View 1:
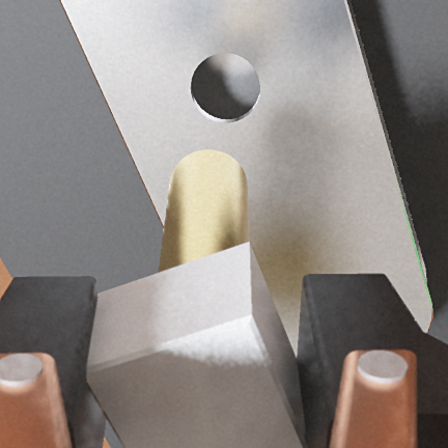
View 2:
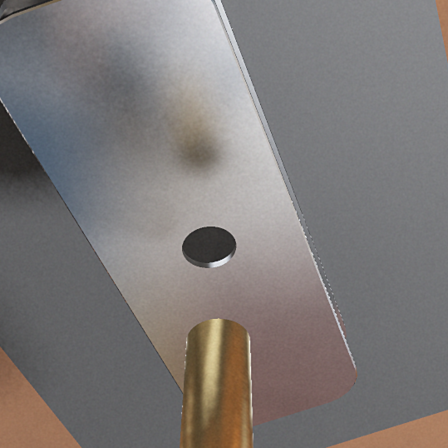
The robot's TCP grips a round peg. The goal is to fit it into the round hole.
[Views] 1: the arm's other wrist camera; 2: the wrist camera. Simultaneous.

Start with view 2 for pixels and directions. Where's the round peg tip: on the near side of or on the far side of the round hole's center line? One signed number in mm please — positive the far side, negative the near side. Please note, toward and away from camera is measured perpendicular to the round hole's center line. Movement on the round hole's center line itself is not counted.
-4.3

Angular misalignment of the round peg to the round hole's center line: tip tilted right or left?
Right

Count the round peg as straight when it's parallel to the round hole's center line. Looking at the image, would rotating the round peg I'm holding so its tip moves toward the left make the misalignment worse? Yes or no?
No

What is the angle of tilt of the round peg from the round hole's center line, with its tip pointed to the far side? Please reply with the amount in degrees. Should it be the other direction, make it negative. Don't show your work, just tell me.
0

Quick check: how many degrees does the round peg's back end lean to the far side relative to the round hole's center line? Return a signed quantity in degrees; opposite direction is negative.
0

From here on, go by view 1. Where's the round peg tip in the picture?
x=208, y=187

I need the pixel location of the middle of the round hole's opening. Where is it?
x=225, y=88

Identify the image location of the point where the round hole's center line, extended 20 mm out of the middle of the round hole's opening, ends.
x=215, y=130

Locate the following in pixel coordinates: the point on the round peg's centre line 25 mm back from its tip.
x=204, y=267

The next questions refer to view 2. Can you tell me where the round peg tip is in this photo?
x=218, y=341

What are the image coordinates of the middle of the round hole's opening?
x=209, y=247

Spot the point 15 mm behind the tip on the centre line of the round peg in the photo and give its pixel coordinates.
x=217, y=407

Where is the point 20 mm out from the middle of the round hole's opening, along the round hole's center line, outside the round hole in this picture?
x=214, y=310

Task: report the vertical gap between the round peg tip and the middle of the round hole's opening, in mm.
32.2

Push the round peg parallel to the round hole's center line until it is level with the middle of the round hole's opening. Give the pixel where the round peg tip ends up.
x=210, y=233

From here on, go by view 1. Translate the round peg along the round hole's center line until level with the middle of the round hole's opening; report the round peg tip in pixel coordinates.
x=224, y=112

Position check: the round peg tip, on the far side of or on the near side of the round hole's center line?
Far side

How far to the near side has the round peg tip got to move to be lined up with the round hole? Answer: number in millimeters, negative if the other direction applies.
4.2
